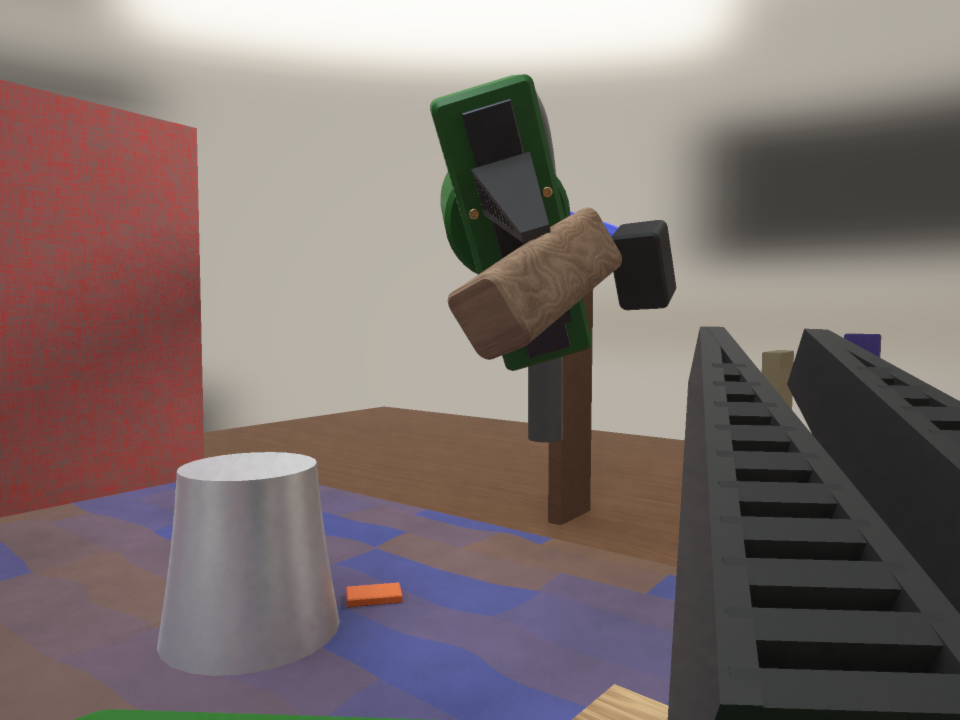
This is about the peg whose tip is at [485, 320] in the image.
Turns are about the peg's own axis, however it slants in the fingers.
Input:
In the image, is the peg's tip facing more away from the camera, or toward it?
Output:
toward

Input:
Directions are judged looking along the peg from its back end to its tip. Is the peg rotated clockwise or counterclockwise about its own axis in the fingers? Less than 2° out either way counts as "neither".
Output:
clockwise

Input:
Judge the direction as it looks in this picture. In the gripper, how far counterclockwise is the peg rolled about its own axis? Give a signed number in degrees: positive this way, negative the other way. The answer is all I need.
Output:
20

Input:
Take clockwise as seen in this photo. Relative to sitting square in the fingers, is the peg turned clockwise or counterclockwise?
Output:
counterclockwise

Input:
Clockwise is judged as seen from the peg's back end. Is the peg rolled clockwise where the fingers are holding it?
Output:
yes
